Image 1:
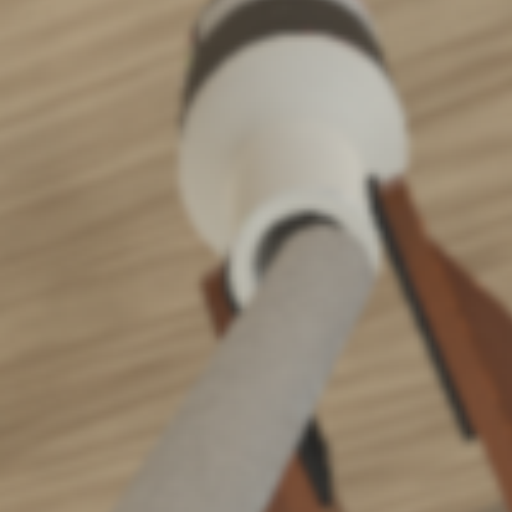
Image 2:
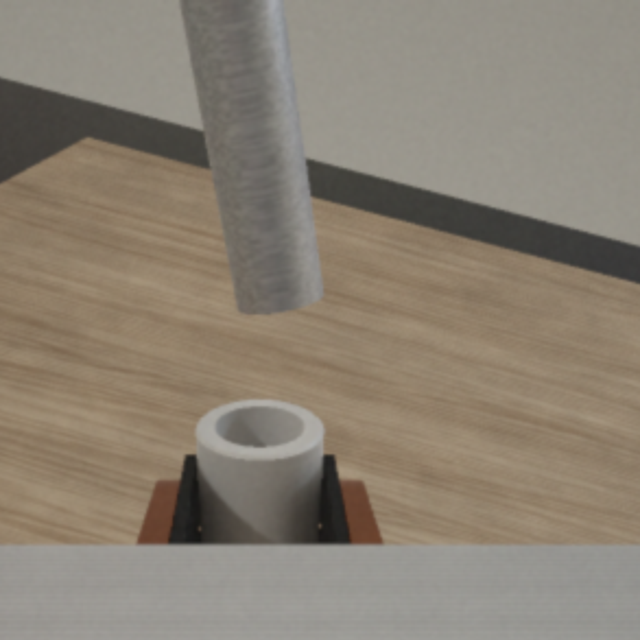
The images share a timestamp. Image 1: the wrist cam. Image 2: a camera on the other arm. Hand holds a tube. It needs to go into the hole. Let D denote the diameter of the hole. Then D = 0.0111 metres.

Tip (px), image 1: [323, 277]
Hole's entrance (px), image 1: [303, 263]
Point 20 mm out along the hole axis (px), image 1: [310, 321]
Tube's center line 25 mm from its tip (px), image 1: [278, 354]
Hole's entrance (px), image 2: [259, 426]
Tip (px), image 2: [280, 301]
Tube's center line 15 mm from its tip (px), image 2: [257, 159]
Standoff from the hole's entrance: 14.8 mm
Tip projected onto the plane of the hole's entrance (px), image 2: [278, 418]
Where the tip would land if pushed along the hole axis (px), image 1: [317, 236]
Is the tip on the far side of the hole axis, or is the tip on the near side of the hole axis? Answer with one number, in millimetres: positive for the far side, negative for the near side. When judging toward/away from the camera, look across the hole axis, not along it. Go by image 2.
2.0
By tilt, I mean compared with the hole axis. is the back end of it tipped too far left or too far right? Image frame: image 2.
left
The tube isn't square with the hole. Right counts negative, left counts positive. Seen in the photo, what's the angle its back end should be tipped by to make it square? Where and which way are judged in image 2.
-10.1°
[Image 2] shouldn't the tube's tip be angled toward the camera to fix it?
no
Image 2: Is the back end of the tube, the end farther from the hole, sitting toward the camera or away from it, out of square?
Away from it
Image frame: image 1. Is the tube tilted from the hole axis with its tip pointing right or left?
Right
